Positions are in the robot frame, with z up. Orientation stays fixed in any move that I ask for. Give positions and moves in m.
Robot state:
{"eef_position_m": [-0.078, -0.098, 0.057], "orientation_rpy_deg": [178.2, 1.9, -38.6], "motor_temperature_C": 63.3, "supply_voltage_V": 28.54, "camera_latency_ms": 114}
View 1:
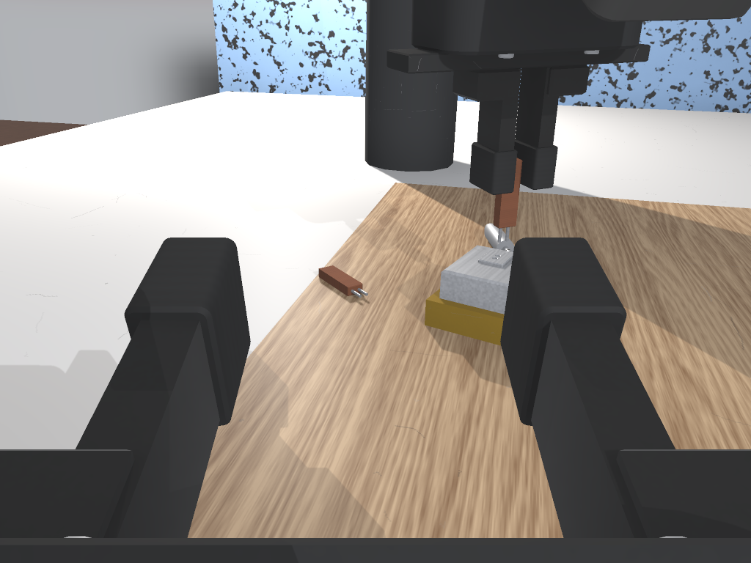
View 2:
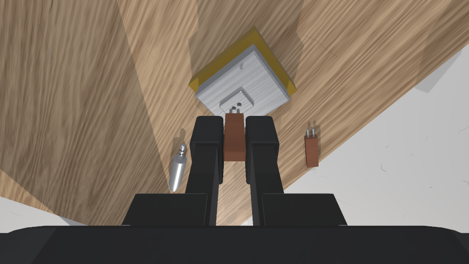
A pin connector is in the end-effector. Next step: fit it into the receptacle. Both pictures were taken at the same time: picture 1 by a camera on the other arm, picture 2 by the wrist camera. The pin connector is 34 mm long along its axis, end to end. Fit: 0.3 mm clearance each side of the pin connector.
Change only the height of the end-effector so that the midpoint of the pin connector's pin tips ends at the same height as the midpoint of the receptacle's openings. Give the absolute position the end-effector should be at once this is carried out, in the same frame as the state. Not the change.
[-0.078, -0.098, 0.049]

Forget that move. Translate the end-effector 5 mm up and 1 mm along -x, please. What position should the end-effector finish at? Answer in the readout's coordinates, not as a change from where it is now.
[-0.079, -0.098, 0.062]
